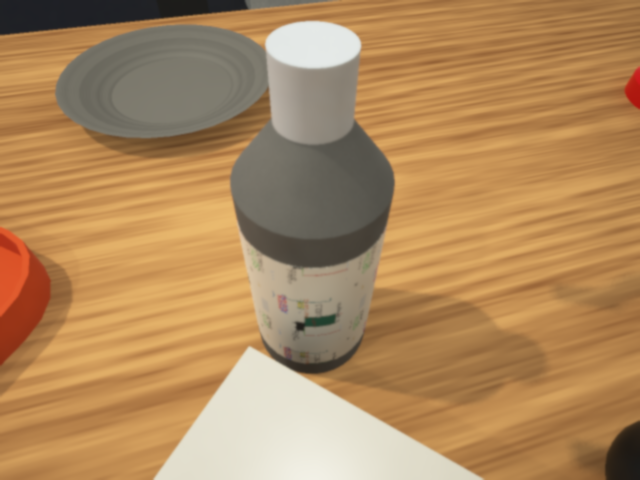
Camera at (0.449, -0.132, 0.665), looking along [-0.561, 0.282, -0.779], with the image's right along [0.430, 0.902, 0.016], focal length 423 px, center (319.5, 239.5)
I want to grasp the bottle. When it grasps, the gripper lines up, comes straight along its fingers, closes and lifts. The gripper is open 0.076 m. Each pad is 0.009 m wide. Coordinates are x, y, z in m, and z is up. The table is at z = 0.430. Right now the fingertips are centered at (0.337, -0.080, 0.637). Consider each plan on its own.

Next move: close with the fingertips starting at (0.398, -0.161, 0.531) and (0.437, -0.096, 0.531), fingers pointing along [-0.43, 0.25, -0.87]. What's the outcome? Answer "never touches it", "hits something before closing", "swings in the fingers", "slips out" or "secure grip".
never touches it

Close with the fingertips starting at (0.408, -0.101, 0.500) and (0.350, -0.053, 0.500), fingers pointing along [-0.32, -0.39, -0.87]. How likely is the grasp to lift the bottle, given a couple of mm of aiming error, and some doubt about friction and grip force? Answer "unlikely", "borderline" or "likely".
unlikely

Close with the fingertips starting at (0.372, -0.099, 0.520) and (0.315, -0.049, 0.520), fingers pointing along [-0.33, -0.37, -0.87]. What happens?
It's held firmly, and lifts cleanly.
